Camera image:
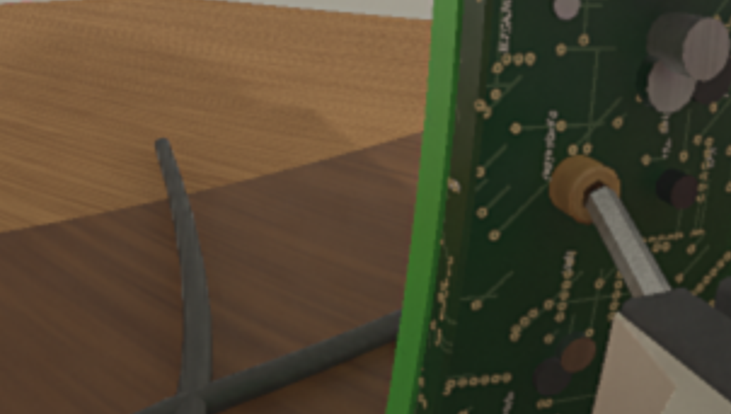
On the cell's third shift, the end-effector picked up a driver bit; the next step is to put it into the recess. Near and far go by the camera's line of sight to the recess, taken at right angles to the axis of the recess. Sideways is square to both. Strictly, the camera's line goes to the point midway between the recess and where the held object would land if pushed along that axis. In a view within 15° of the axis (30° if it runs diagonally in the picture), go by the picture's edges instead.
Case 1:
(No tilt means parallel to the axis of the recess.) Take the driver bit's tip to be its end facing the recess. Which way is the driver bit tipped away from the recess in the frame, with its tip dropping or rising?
rising
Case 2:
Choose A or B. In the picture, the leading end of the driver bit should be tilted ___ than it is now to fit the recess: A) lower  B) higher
A
